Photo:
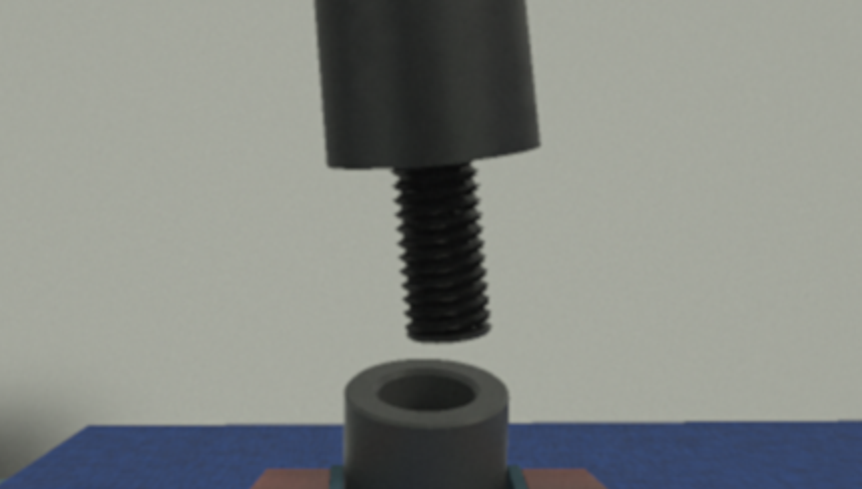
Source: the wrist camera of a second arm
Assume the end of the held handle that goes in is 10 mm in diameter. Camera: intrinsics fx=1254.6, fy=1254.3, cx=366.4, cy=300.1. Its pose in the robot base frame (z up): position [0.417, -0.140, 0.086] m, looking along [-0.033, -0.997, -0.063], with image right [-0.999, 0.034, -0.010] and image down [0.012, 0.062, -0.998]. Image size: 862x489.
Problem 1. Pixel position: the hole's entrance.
(426, 389)
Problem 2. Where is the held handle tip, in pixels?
(449, 334)
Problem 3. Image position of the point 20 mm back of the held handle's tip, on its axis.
(433, 156)
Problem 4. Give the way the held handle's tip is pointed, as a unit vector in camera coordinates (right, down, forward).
[0.10, 0.98, 0.20]
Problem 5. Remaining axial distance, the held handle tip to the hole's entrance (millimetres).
8.0 mm
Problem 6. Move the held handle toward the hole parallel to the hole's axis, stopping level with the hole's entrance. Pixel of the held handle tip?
(447, 398)
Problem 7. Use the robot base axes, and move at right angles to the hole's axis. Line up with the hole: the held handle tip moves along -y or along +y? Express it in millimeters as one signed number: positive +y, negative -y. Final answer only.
-2.7
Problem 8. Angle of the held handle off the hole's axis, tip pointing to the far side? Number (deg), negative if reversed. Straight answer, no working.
-8
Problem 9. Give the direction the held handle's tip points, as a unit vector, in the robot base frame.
[-0.09, -0.13, -0.99]
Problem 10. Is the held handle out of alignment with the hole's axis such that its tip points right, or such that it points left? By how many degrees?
6° right
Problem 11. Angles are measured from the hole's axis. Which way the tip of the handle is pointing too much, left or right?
It points too much to the right.
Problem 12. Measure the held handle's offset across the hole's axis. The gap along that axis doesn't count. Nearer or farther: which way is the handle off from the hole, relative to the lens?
Nearer
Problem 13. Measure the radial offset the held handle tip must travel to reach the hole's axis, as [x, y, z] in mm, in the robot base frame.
[2.2, -2.7, 0.8]
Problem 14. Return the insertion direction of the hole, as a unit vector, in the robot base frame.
[0.00, -0.28, -0.96]
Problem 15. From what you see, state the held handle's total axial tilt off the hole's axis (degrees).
10
